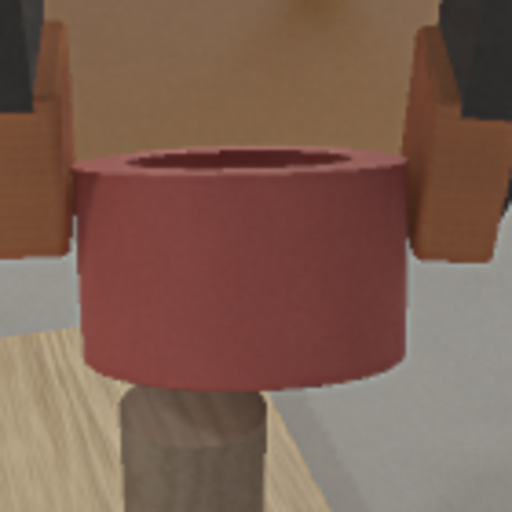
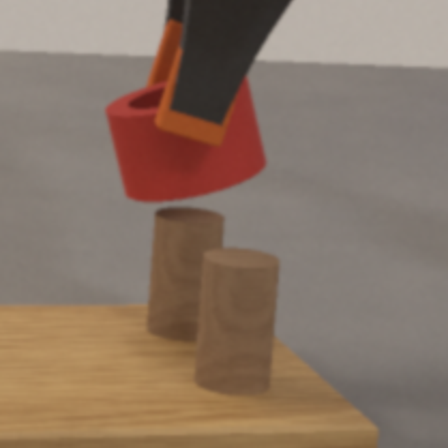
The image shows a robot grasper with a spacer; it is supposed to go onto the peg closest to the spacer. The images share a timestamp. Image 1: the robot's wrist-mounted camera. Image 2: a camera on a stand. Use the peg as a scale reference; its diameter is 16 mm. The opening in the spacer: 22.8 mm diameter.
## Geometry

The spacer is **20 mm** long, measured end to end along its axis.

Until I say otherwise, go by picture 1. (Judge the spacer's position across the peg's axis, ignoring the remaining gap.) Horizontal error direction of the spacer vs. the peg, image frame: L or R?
R

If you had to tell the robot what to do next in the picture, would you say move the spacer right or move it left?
I'd say move it left.

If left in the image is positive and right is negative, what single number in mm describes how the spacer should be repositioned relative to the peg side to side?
+5 mm

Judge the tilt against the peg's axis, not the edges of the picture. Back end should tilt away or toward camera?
toward

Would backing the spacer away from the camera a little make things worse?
No

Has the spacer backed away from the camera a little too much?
No

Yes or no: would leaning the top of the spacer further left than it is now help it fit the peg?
no

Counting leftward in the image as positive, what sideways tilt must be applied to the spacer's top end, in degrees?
-1.6°
